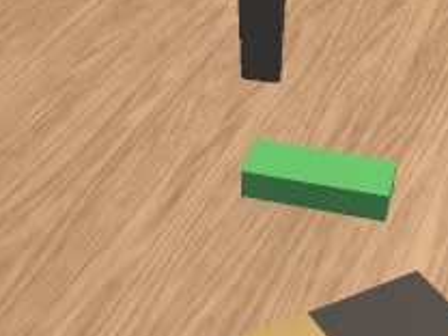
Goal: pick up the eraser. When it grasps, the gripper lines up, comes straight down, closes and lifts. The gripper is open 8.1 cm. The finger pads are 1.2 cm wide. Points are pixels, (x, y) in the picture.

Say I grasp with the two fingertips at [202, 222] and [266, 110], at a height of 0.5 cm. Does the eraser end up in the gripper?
No
